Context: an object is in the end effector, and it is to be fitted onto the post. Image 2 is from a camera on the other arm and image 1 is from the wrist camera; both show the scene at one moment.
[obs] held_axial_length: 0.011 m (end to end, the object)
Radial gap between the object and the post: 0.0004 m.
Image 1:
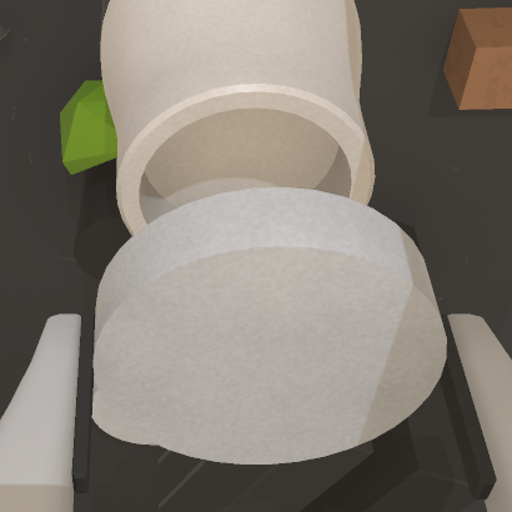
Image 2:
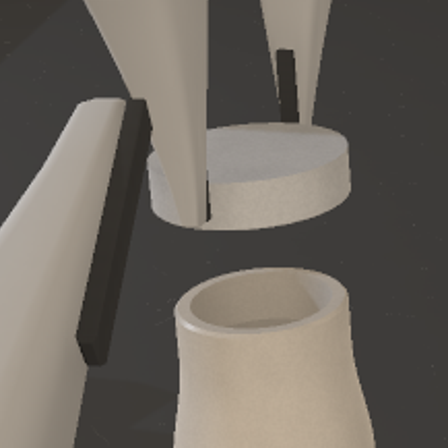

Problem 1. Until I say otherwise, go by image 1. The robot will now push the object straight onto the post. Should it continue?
Yes. It's lined up and straight, so push it straight on.

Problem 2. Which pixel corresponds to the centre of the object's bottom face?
(258, 310)

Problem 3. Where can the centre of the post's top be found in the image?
(243, 194)

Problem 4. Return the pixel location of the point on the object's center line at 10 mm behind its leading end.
(264, 363)

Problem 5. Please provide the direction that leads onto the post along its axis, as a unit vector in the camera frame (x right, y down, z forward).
[0.06, -0.73, 0.68]

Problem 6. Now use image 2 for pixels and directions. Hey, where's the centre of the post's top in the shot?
(261, 298)

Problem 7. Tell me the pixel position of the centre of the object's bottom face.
(251, 195)

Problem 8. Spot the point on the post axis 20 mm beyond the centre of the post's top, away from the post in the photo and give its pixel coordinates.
(254, 220)

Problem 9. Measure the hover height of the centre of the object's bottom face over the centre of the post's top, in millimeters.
26.1 mm

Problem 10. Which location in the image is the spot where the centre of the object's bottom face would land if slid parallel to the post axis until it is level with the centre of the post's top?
(260, 298)

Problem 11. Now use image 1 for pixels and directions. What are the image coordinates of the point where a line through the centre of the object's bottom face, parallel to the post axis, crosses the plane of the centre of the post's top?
(245, 193)
